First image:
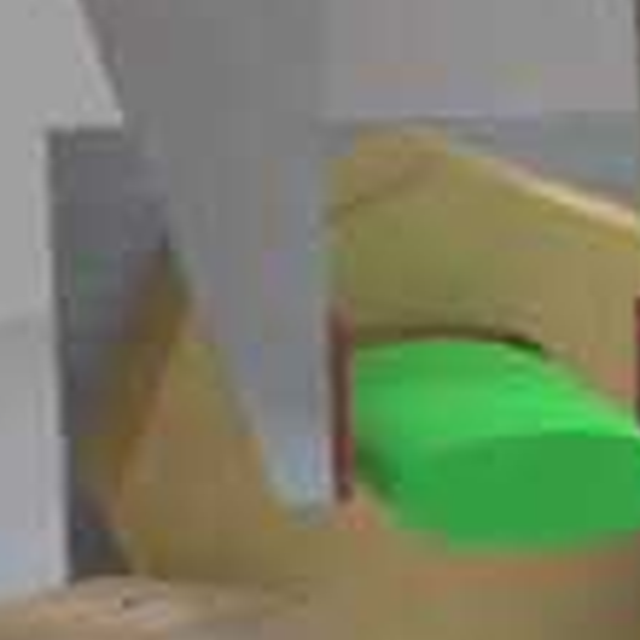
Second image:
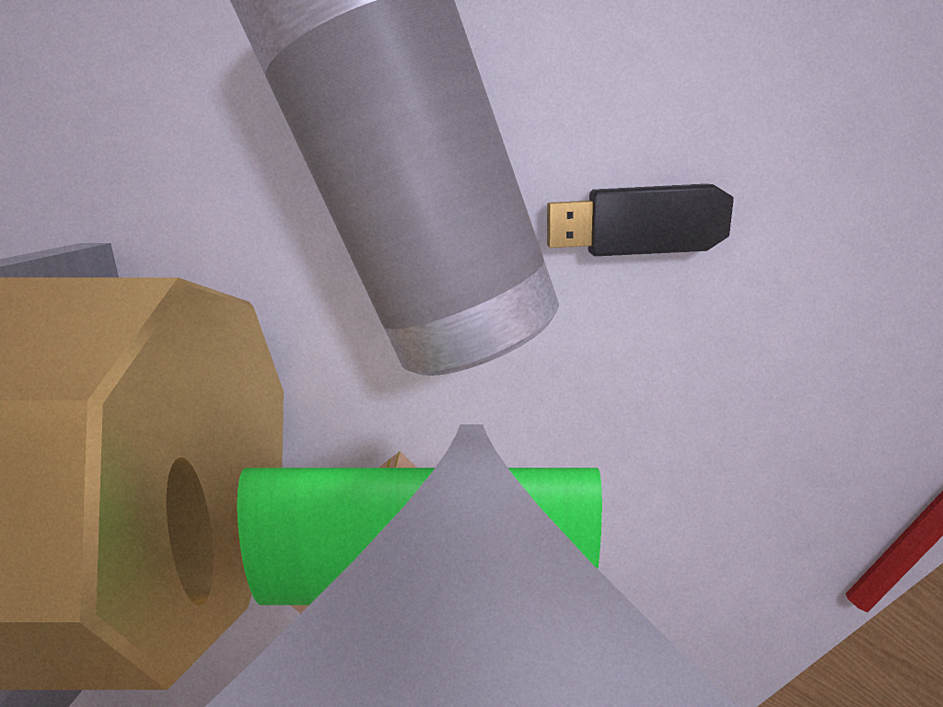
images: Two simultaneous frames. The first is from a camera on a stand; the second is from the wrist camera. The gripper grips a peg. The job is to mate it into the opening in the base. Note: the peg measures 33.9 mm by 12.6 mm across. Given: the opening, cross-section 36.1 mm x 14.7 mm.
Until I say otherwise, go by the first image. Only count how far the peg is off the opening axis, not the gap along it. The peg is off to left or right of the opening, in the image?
Left
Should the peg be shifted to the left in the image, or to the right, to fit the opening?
It should be shifted to the right.
